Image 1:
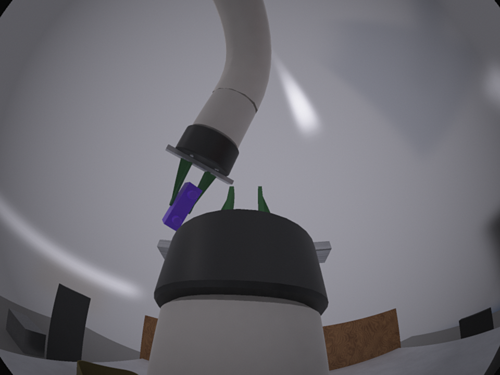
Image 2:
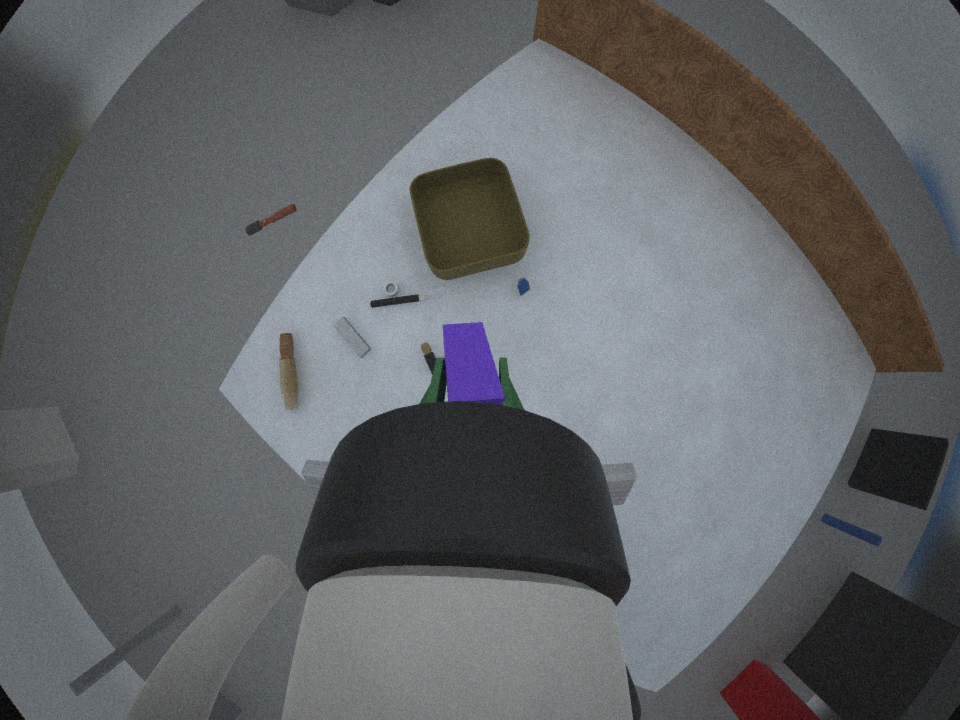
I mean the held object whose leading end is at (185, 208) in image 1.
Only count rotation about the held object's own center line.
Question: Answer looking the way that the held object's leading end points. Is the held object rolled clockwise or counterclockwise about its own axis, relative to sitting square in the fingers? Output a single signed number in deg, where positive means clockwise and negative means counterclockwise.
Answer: -8

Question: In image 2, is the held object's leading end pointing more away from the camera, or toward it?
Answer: Away
